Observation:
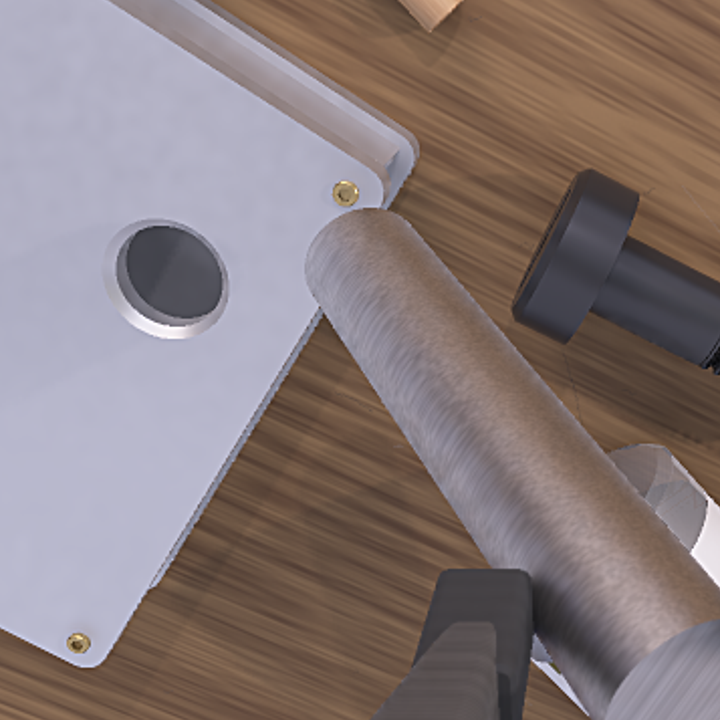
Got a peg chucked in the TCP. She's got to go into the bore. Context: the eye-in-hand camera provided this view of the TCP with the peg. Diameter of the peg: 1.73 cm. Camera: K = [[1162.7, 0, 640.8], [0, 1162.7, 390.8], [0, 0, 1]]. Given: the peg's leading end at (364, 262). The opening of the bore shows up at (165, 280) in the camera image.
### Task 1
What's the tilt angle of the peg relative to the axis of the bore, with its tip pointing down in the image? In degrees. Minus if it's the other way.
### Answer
-13

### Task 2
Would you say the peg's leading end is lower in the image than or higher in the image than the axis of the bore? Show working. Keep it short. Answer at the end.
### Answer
Tip at (364, 262), bore at (165, 280)
Gap along the axis ≈ 21.1 mm
Pushed straight in, it lands at (392, 224)
Its miss has a component of 55.9 px up in the image
Scale that way ≈ 5.99 px/mm
Offset = 55.9 / 5.99 = 9.3 mm
Answer: higher

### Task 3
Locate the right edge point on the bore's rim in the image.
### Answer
(219, 280)

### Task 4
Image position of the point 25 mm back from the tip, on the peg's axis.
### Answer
(430, 350)

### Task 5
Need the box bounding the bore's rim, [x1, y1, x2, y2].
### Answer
[111, 228, 219, 330]

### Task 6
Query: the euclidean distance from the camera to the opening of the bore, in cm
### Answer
20.7 cm

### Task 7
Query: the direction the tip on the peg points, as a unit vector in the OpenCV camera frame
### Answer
[-0.50, -0.53, 0.68]

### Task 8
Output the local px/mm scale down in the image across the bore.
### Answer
5.9

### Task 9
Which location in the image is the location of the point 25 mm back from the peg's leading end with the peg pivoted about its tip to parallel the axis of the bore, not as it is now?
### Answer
(320, 321)
